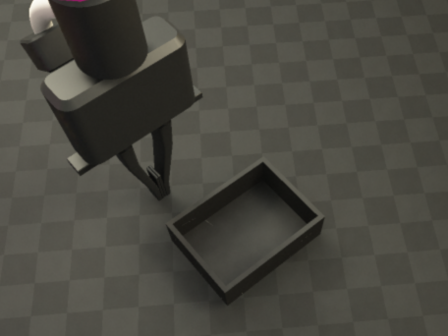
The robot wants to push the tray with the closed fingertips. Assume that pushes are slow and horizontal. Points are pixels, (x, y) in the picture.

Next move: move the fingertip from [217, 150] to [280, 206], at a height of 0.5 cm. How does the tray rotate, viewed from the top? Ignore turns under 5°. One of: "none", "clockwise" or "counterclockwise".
clockwise
